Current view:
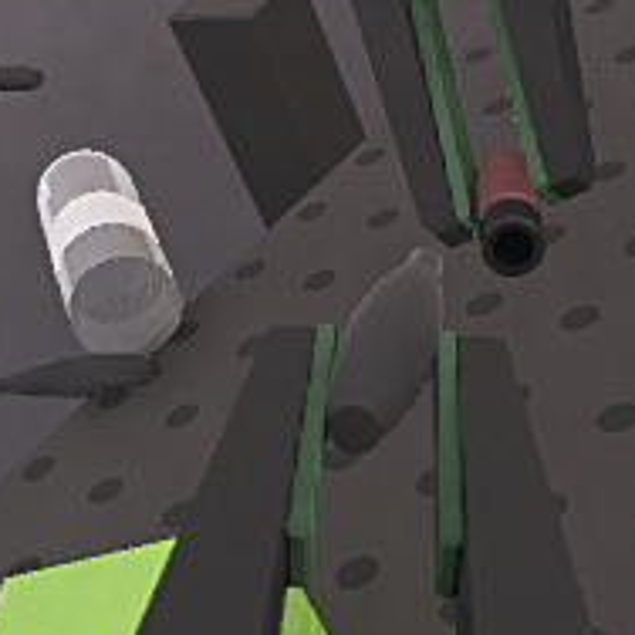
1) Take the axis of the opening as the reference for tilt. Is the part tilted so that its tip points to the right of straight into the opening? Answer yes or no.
yes
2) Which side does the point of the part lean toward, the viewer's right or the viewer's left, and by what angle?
The viewer's right, 8°
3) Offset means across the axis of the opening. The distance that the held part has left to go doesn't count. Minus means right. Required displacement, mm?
-9.5 mm
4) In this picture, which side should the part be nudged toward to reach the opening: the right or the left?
It should be nudged toward the right.
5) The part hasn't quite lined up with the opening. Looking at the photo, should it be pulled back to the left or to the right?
It should be pulled back to the right.
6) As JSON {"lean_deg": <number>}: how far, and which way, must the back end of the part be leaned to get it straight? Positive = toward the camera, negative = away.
{"lean_deg": -3}
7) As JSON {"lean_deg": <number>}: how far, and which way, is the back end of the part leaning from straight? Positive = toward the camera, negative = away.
{"lean_deg": 3}
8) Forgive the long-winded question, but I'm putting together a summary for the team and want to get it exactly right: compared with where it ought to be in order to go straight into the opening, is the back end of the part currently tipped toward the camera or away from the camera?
Toward
